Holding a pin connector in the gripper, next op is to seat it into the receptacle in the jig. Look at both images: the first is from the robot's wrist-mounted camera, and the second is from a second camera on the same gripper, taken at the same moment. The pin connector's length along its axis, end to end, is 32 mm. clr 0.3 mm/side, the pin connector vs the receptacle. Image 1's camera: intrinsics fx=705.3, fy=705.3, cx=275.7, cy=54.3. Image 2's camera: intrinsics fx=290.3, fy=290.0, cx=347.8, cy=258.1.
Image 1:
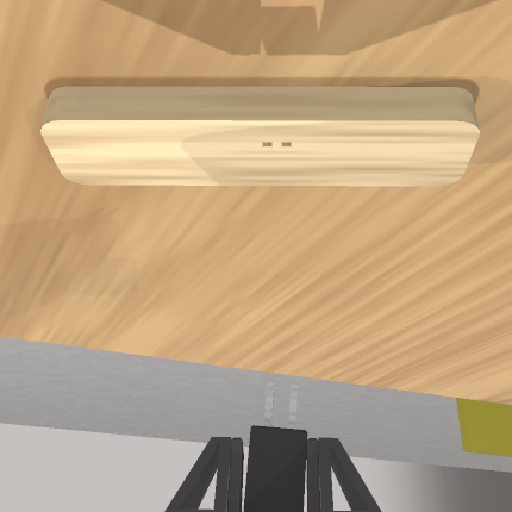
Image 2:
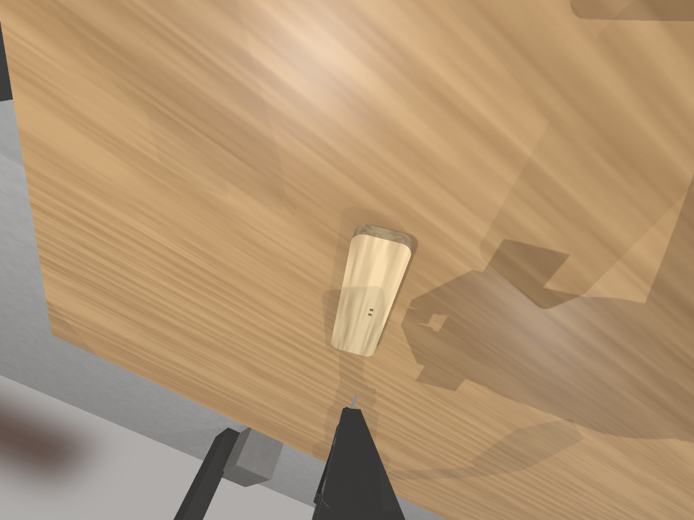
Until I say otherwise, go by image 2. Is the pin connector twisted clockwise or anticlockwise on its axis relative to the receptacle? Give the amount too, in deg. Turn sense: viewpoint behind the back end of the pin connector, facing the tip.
0°

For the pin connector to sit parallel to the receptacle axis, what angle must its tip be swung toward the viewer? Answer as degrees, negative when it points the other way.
+5

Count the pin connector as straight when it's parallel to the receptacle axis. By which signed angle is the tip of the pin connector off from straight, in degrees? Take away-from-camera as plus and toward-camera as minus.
+5°

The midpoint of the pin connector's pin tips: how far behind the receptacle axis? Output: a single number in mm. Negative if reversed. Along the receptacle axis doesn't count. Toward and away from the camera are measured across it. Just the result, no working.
+1.3
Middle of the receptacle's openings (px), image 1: (276, 144)
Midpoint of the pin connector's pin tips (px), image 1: (282, 381)
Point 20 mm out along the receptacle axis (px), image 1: (275, 248)
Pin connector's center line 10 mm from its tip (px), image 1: (277, 459)
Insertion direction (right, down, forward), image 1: [0.01, -0.78, 0.62]
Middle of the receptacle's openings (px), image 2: (370, 312)
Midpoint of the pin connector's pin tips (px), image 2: (355, 398)
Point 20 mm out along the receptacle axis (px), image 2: (363, 348)
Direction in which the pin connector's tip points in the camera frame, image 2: [0.31, -0.52, 0.80]
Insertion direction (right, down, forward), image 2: [0.20, -0.61, 0.77]
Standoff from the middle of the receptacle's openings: 40.6 mm
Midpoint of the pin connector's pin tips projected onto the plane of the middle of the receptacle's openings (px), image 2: (370, 314)
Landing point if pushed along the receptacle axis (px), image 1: (283, 144)

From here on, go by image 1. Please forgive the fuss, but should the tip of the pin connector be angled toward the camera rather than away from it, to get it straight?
No

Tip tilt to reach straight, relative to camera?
7° away from the camera.
